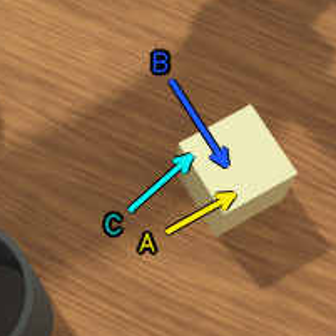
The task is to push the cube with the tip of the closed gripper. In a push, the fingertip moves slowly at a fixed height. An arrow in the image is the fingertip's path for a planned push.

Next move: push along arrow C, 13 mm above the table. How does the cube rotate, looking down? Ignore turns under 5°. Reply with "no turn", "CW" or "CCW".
CW
